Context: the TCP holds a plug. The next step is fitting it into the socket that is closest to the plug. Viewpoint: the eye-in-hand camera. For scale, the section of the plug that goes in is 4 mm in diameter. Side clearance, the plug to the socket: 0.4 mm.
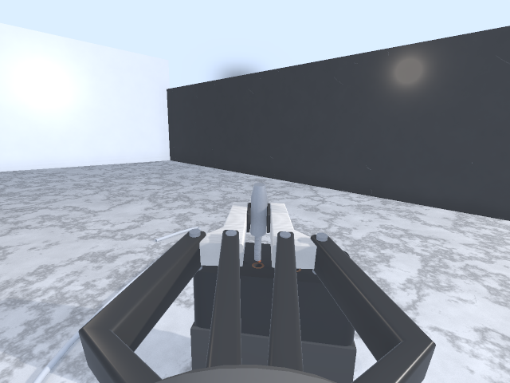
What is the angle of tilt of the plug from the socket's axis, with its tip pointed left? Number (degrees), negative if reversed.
0
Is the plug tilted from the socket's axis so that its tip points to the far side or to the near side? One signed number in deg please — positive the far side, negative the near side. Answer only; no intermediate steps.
8
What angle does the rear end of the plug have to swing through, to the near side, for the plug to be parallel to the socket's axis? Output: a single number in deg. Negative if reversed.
-8
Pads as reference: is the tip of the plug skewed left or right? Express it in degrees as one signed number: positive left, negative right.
0
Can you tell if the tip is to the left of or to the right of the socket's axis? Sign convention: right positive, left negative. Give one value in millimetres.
-0.4
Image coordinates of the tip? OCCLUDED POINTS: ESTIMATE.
(257, 259)
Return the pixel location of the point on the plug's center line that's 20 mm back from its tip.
(258, 229)
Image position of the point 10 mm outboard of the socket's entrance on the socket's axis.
(258, 249)
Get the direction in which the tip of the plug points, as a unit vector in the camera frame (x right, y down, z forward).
[-0.02, 0.94, 0.35]
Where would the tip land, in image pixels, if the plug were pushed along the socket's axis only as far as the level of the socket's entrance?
(257, 264)
